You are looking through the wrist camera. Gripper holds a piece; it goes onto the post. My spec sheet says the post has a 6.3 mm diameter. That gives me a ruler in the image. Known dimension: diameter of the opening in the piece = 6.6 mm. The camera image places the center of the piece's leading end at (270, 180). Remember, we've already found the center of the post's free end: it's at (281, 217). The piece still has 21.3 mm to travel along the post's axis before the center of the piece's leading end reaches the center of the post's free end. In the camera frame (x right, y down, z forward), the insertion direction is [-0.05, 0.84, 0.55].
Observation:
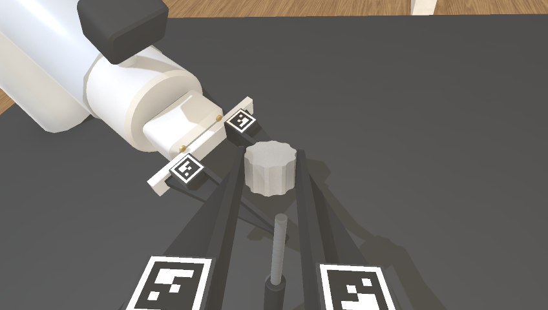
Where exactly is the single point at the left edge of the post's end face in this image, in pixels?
(275, 216)

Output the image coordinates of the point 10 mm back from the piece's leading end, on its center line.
(270, 163)

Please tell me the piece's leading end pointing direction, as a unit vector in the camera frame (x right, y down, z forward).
[0.00, 0.86, 0.51]

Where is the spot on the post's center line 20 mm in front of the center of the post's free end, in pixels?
(284, 187)

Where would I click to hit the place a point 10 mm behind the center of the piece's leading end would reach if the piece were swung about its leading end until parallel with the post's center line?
(271, 163)

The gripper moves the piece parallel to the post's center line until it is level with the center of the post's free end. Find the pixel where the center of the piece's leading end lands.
(268, 212)

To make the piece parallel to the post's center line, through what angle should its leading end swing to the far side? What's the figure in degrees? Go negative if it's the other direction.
2

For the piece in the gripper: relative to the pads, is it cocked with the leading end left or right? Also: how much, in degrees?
3 degrees right

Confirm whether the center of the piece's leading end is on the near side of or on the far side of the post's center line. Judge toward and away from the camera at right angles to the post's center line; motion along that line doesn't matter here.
Far side

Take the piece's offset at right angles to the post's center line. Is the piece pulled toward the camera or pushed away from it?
pushed
